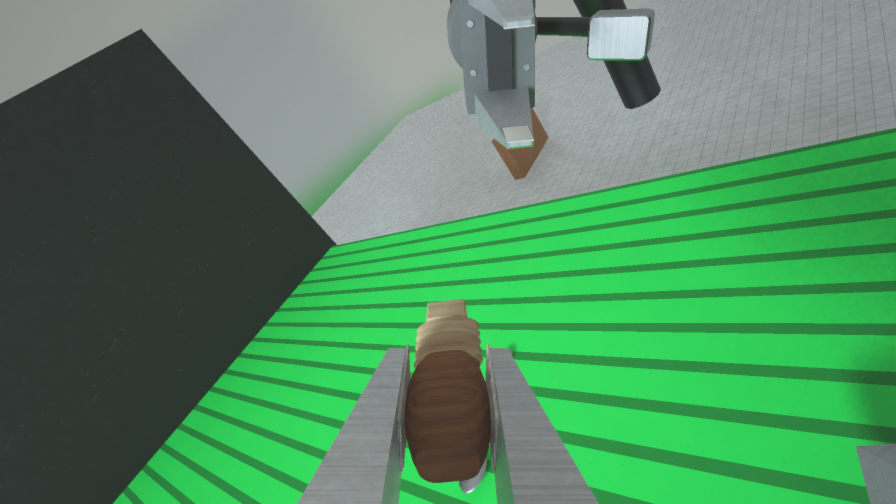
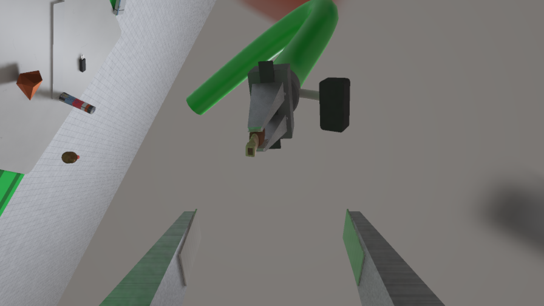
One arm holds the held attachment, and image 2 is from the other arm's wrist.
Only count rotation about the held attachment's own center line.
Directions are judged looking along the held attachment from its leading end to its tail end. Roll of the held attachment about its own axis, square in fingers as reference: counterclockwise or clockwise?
clockwise

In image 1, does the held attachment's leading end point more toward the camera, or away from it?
away

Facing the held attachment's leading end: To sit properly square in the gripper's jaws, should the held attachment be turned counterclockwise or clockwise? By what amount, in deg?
counterclockwise, 8 degrees
